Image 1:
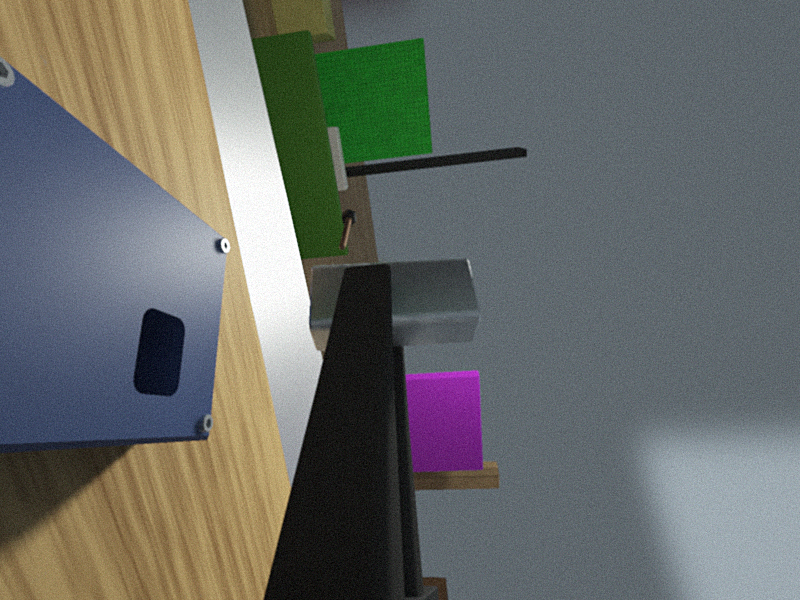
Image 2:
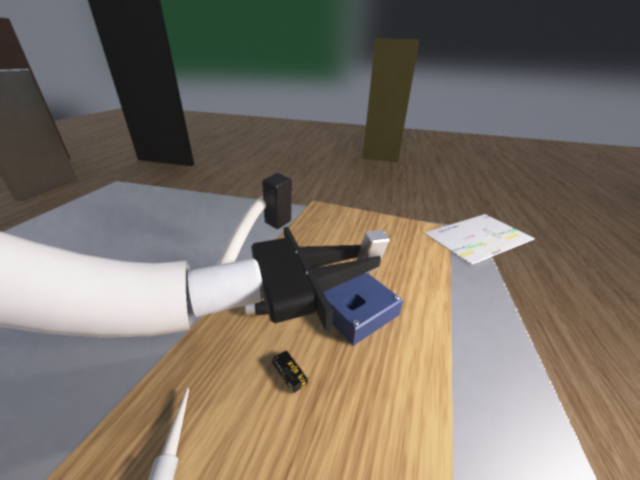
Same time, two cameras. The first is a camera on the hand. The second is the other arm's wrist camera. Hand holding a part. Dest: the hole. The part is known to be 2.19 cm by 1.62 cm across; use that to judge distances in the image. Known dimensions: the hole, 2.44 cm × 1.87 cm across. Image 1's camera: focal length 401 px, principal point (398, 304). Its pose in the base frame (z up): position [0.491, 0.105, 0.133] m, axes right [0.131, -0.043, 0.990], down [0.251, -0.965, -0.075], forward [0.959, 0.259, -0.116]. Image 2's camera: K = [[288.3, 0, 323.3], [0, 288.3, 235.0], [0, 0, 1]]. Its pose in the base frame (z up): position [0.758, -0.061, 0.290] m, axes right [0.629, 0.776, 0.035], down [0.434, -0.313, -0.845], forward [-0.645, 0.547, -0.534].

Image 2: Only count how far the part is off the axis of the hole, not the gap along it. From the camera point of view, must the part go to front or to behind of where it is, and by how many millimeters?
To front, 7.3 mm

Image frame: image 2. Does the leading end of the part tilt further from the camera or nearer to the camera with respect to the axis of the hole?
Further

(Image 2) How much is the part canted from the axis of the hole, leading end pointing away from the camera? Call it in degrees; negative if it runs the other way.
5

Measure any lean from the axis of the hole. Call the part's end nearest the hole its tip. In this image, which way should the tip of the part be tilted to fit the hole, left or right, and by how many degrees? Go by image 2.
Right, 9 degrees

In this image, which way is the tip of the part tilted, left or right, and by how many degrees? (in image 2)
Left, 9 degrees

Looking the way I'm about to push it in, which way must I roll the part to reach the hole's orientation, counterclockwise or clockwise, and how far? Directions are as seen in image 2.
Counterclockwise, 16°.

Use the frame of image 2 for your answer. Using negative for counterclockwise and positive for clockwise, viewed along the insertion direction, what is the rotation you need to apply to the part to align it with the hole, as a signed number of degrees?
-16°

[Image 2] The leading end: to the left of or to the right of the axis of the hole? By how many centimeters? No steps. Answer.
Right, 0.74 cm

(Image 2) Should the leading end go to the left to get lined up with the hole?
Yes
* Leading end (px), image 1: (314, 308)
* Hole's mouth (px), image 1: (161, 353)
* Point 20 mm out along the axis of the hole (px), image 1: (225, 348)
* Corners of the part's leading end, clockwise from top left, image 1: (311, 264), (318, 294), (316, 351), (308, 326)
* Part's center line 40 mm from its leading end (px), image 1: (450, 301)
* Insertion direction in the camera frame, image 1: [-0.99, 0.08, 0.12]
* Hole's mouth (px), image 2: (354, 301)
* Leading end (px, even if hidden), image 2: (365, 267)
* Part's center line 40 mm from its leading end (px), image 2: (375, 240)
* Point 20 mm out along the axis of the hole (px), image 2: (355, 288)
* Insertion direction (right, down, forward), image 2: [-0.04, 0.84, 0.53]
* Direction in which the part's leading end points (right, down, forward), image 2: [-0.17, 0.76, 0.63]
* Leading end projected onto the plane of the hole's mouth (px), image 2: (361, 298)
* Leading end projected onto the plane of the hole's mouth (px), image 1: (167, 319)

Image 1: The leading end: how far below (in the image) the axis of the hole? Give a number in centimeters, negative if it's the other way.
-0.98

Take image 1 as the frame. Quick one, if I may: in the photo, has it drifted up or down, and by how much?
Up, 9.8 mm
